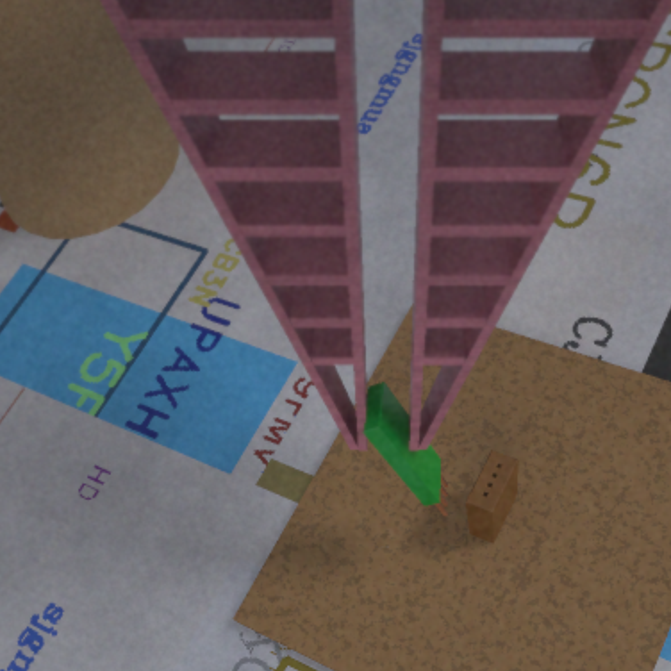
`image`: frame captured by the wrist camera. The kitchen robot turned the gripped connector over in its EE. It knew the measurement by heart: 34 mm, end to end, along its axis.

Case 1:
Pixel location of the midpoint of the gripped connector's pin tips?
(446, 499)
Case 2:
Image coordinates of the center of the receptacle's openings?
(492, 479)
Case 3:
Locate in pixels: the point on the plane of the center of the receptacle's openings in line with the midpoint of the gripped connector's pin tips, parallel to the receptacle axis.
(447, 507)
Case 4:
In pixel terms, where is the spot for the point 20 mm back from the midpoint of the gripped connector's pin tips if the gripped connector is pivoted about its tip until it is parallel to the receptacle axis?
(438, 457)
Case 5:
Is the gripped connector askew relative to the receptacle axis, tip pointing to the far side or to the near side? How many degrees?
11.6° to the near side
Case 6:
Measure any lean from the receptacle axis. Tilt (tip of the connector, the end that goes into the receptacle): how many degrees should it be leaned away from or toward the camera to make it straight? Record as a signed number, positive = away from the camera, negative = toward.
11.6°
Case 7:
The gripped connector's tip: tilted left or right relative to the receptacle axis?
right
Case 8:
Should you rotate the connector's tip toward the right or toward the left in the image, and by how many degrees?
Toward the left, 18.4°
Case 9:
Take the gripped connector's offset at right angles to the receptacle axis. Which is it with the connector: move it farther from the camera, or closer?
Move it farther from the camera, 5.5 mm.
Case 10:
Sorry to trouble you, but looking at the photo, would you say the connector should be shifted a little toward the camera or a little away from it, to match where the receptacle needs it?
away
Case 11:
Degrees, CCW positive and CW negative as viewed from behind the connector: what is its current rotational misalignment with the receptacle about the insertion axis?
26.7°
